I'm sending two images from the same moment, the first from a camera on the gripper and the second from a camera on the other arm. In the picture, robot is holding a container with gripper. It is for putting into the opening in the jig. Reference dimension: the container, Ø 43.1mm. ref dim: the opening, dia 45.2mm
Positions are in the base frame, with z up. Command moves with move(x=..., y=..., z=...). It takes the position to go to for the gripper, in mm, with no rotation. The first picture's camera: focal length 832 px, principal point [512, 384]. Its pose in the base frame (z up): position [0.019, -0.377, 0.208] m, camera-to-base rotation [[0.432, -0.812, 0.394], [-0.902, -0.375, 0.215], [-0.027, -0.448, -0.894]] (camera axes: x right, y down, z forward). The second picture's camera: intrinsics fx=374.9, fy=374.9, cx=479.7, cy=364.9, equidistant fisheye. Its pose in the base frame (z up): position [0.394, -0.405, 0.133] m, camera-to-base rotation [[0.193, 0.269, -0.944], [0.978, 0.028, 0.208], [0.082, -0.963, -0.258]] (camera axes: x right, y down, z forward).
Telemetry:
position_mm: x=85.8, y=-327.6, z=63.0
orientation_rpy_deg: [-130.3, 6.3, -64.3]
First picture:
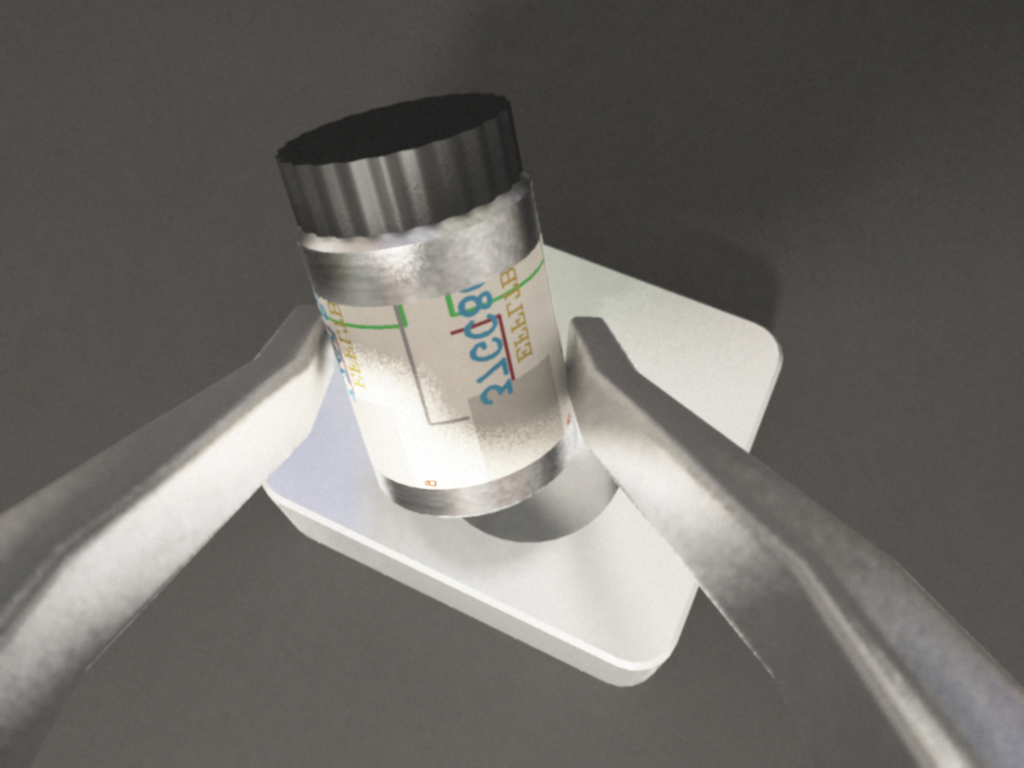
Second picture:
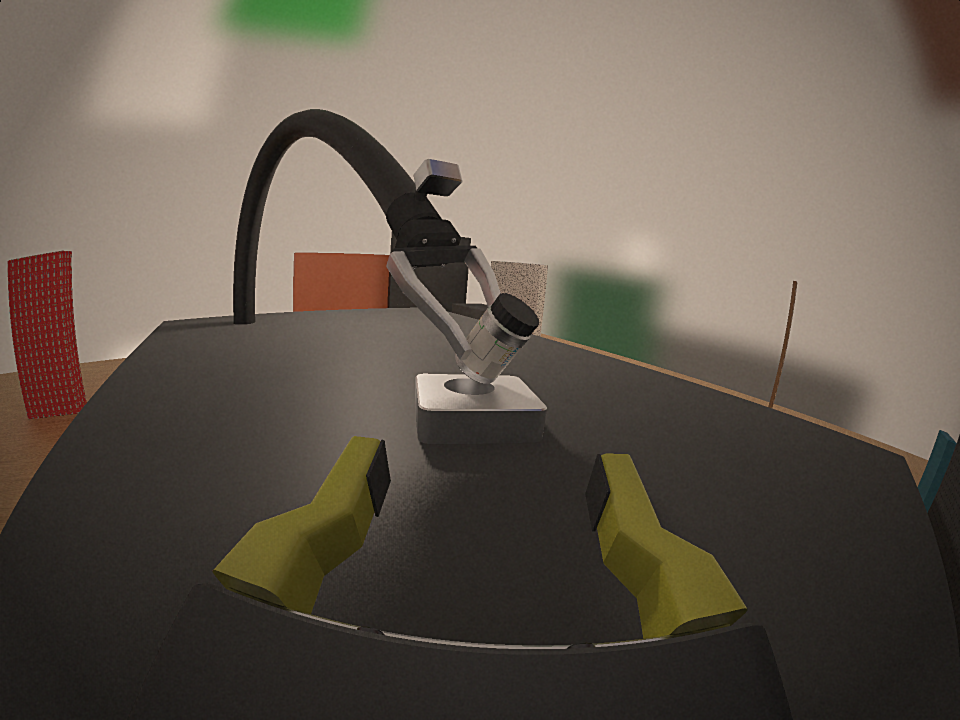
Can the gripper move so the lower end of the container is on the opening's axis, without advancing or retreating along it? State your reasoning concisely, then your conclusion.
Now at x=85.8, y=-327.6, z=63.0
Move by x=11.8, y=-6.1, z=0.0
x: 85.8 + 11.8 = 97.6
y: -327.6 - 6.1 = -333.7
z: 63.0 + 0.0 = 63.0
=> move(x=97.6, y=-333.7, z=63.0)

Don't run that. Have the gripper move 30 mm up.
move(x=85.8, y=-327.6, z=93.0)
